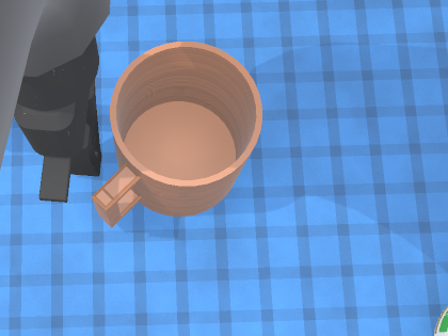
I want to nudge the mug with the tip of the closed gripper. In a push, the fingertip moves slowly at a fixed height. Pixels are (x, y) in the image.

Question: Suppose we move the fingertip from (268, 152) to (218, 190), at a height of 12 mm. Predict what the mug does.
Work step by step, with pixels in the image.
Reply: In the image, it goes mostly left.
The center of mass is at (175, 146). Projected to the push's height, it's at (173, 157).
The push's line passes below the center of mass.
Pushing left, below the center of mass, turns it clockwise.
Answer: It slides, and turns clockwise by about 20° (seen from above).
